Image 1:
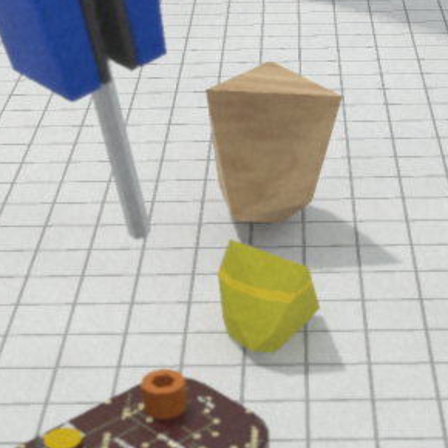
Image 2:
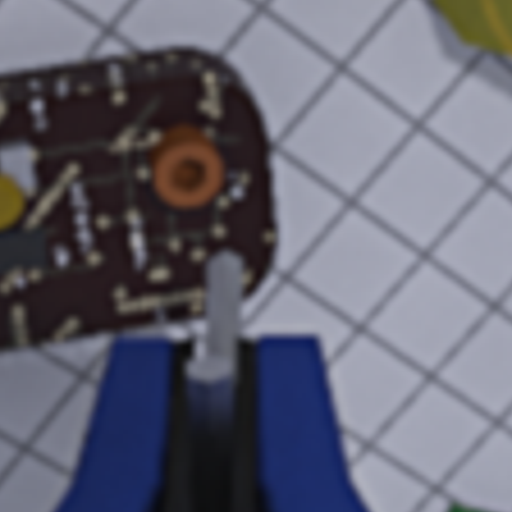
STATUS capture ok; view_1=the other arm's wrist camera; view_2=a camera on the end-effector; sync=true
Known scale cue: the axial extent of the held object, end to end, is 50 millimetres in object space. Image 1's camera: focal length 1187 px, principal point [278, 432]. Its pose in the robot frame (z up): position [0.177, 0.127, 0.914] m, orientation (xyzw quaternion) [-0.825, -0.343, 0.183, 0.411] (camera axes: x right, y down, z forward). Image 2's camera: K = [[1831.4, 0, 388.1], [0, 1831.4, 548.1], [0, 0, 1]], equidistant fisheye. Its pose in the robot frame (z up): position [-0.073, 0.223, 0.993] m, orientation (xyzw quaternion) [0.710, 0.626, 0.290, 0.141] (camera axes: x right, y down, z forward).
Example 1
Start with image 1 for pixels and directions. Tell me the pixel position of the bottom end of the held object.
[140, 234]
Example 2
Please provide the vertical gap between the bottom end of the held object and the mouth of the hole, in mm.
31.4
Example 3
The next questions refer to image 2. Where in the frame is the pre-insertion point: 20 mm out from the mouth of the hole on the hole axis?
[213, 242]
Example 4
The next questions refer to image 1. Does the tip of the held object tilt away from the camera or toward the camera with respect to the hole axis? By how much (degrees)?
8 deg away
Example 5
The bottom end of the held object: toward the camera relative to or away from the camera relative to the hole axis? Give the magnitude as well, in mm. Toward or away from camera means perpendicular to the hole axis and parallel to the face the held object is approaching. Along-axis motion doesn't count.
1.8 mm away
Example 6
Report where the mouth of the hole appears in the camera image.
[162, 381]
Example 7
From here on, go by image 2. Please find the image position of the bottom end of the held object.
[225, 266]
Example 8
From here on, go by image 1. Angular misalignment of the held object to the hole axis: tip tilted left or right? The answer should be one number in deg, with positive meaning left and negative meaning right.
-7
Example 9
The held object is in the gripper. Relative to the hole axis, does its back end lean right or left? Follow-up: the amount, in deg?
7 deg left
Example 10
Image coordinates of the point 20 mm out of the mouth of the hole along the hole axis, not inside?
[154, 292]
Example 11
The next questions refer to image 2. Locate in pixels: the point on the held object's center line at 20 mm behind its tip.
[222, 363]
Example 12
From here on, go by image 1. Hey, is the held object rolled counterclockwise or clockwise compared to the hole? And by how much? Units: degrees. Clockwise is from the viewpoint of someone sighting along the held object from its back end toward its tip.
Hard to tell from this view: probably between 23 deg clockwise and 8 deg counterclockwise. I'd look again from closer, or from another side.
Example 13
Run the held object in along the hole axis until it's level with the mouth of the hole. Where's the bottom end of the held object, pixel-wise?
[154, 376]
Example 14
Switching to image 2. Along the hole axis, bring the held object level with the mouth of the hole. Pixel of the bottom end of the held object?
[185, 158]
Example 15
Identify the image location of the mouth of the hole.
[188, 175]
